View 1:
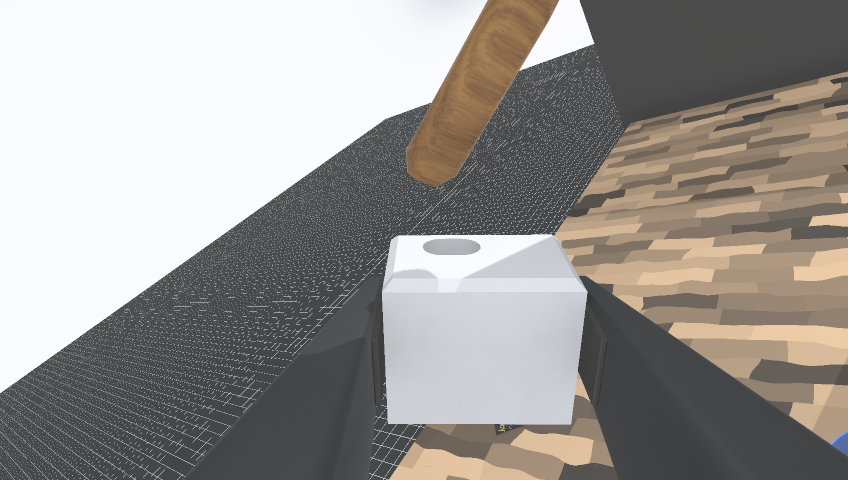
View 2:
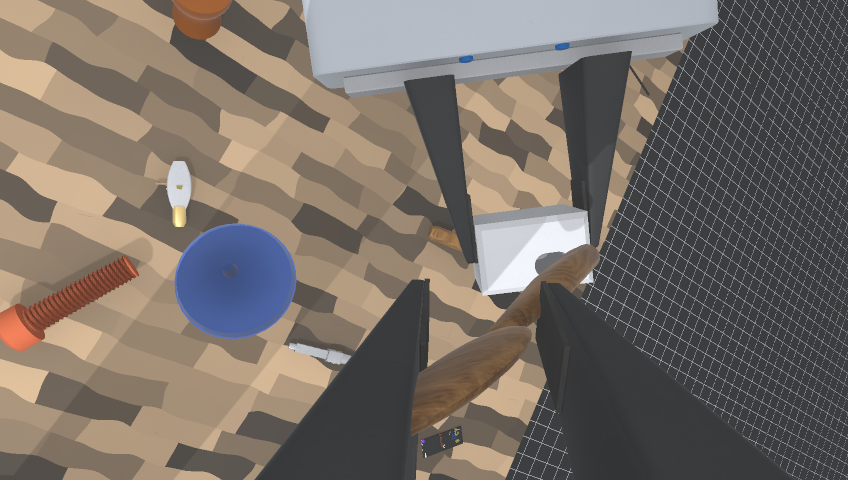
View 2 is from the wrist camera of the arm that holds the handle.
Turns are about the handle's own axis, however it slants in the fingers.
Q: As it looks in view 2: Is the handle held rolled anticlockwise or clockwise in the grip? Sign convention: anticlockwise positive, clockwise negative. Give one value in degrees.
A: 32.8
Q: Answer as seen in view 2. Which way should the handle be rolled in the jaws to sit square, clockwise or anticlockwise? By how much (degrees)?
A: 32.8° clockwise
